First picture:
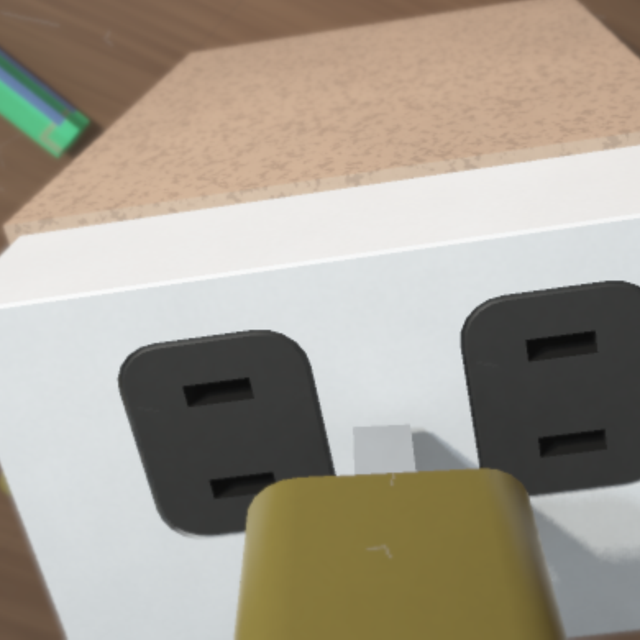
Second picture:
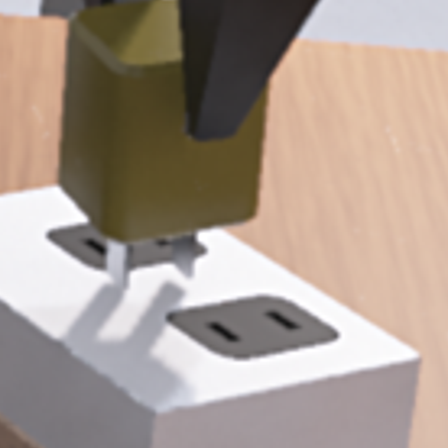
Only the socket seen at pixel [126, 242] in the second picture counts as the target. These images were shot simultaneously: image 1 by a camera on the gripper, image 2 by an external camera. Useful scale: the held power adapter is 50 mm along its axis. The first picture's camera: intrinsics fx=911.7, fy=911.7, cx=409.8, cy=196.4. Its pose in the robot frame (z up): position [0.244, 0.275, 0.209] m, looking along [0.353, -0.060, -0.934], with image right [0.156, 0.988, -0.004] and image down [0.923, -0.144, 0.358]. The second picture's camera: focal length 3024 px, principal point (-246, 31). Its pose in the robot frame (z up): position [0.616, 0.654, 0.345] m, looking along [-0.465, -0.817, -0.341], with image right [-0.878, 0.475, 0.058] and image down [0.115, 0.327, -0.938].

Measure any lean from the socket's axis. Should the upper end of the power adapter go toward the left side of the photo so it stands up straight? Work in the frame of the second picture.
No
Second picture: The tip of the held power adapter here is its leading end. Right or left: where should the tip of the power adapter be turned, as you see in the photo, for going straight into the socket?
left
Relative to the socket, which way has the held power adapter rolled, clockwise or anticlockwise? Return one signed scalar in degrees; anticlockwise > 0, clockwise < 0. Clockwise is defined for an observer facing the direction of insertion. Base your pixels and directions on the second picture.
-9
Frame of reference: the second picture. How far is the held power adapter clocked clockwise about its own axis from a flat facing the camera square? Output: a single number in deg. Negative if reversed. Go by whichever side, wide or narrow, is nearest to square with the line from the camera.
-28
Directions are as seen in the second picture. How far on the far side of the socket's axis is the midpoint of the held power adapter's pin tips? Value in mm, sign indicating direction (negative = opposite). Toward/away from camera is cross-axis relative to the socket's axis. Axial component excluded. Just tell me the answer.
-16.8
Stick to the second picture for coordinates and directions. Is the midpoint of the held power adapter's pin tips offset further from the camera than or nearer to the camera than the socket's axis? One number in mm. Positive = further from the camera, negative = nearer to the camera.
-16.8
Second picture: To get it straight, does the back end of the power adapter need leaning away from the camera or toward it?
Away from the camera
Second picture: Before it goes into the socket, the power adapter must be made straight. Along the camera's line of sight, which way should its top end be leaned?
Away from the camera
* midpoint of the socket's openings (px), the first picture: (231, 440)
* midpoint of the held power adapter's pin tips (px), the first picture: (382, 473)
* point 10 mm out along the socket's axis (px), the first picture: (213, 499)
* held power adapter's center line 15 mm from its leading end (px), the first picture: (389, 579)
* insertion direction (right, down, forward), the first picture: [0.00, -0.36, 0.93]
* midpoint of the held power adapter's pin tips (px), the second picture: (150, 277)
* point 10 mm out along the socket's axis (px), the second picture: (132, 192)
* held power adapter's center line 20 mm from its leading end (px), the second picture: (157, 180)
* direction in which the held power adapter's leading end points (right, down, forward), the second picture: [-0.01, 0.90, 0.44]
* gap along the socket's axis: 0.9 mm
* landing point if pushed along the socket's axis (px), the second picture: (149, 282)
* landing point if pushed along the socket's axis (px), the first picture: (382, 468)
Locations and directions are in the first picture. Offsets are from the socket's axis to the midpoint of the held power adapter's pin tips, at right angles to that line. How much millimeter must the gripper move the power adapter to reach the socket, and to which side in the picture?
17.5 mm to the left
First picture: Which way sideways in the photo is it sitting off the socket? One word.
right
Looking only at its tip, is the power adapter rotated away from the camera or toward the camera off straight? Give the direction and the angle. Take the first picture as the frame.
Toward the camera, 4°
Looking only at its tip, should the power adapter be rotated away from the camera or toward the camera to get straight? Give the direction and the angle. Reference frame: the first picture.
Away from the camera, 4°
